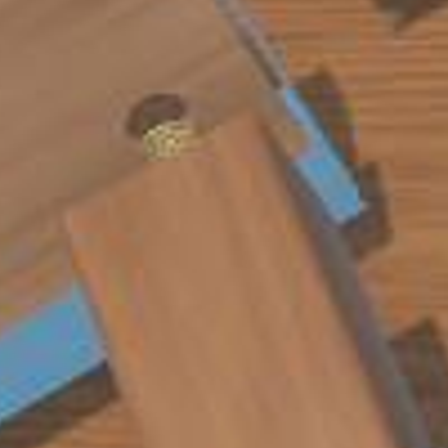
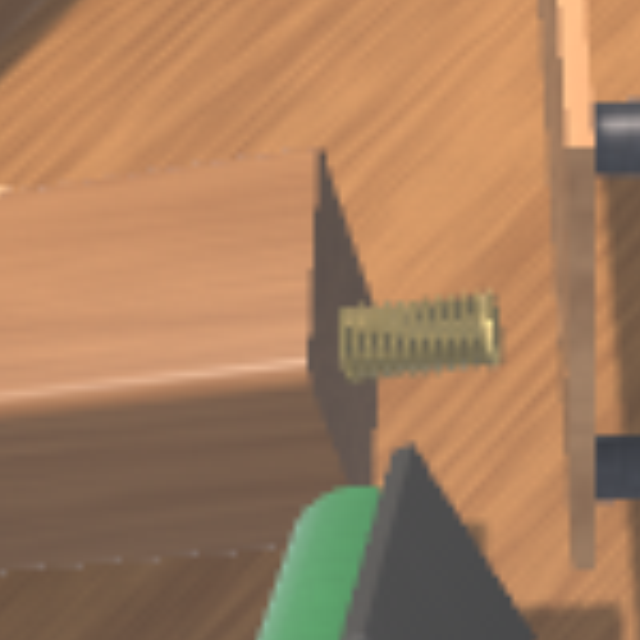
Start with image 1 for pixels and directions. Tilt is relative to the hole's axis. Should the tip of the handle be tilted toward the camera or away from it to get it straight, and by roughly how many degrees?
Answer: Away from the camera, 9°

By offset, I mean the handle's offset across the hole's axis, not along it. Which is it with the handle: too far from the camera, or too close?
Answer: Too close to the camera, 1.2 mm.

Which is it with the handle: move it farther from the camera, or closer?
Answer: Move it farther from the camera, 1.2 mm.
